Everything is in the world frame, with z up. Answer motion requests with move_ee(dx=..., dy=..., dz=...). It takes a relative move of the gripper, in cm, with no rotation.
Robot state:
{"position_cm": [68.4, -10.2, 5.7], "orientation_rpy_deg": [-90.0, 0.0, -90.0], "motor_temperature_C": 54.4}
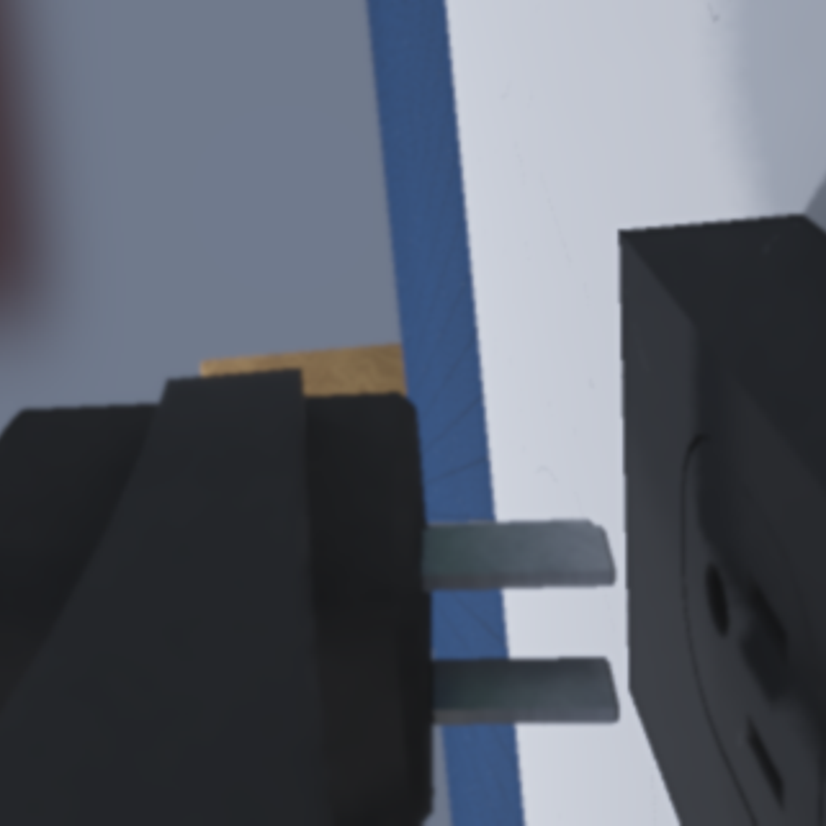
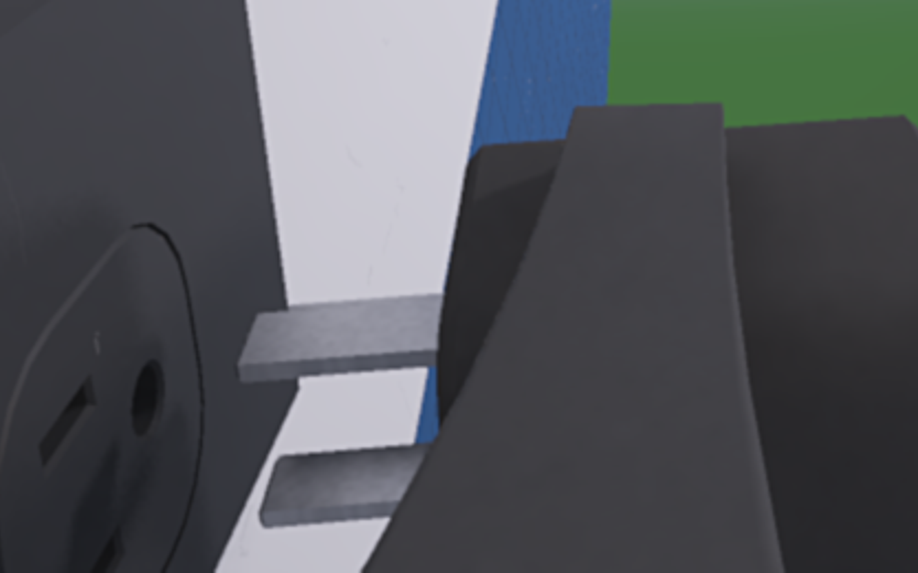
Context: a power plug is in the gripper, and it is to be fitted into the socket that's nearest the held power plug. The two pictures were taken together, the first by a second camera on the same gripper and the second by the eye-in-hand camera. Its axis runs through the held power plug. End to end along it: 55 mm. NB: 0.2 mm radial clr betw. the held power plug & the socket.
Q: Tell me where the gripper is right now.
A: [68.4, -10.2, 5.7]

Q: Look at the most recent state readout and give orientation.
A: [-90.0, 0.0, -90.0]

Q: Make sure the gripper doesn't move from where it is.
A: move_ee(dx=0.0, dy=0.0, dz=0.0)
